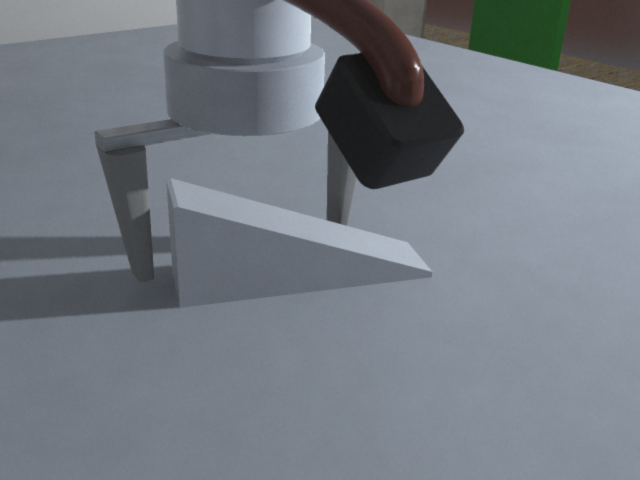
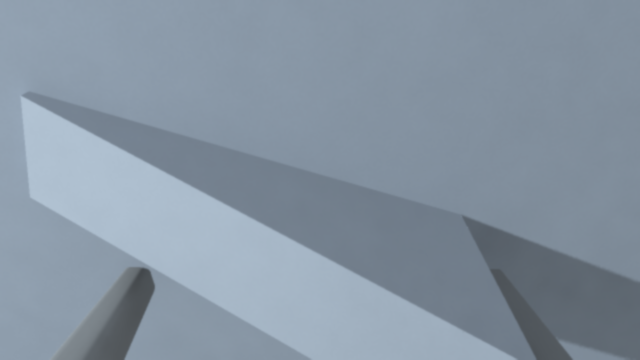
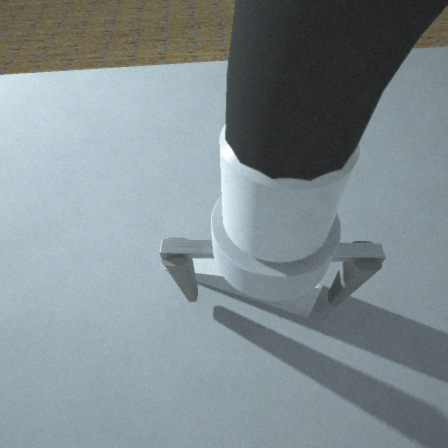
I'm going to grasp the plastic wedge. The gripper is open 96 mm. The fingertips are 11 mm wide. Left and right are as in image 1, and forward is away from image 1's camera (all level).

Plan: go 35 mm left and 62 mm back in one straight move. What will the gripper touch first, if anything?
The plastic wedge
